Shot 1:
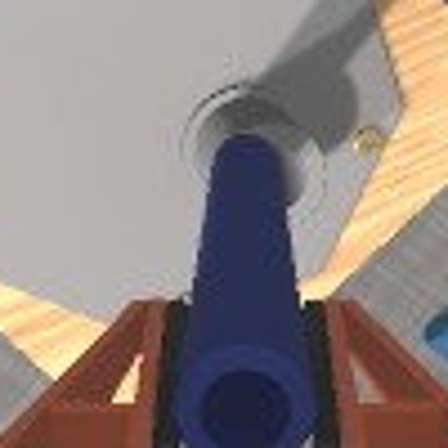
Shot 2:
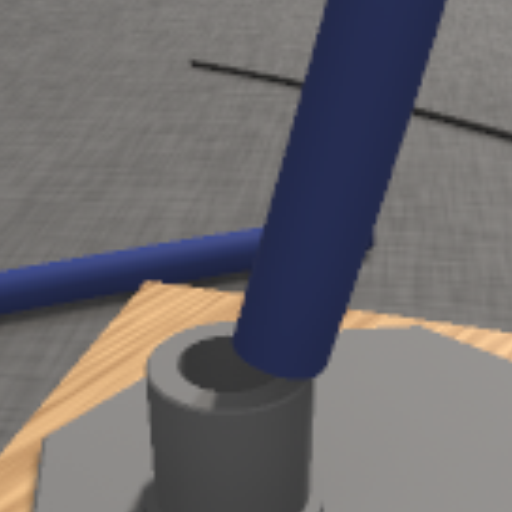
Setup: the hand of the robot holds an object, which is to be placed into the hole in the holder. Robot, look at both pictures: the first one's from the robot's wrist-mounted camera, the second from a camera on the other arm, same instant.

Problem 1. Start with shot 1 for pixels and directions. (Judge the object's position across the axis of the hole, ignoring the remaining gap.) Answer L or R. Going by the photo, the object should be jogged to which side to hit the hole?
R

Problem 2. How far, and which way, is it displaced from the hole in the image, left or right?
5.3 mm left

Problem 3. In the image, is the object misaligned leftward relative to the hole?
Yes

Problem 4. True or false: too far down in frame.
False

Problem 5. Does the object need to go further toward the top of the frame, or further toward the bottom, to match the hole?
Further toward the bottom

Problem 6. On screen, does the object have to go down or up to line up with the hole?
Down

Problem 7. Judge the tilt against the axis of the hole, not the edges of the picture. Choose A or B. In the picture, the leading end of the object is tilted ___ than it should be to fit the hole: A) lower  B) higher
A

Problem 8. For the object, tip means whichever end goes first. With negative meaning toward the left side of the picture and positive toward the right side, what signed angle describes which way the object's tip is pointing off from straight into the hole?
+13°

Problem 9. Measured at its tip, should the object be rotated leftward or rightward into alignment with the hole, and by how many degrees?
Leftward, 13°
